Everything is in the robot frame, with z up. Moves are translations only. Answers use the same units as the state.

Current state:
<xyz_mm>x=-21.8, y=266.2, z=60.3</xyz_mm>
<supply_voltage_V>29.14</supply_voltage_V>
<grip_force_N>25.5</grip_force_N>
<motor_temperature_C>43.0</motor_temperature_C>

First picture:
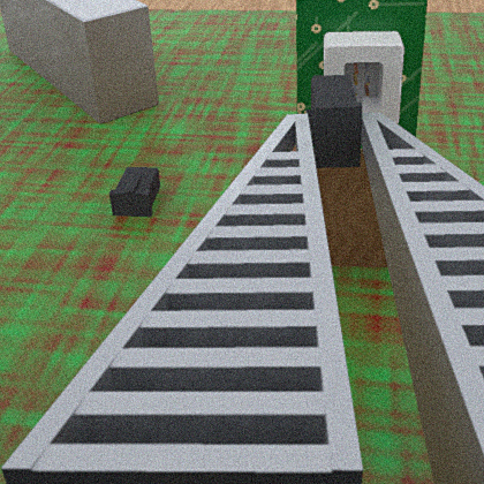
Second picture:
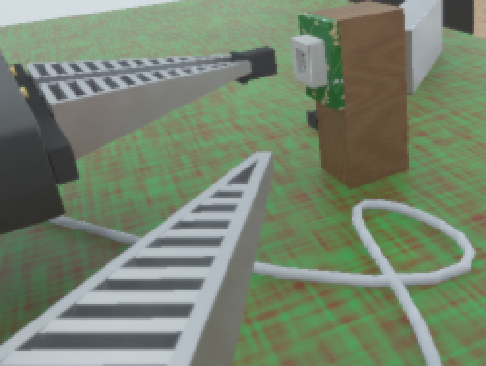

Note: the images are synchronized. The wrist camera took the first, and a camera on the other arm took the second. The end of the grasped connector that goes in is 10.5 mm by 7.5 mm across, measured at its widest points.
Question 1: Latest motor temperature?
43.0 C
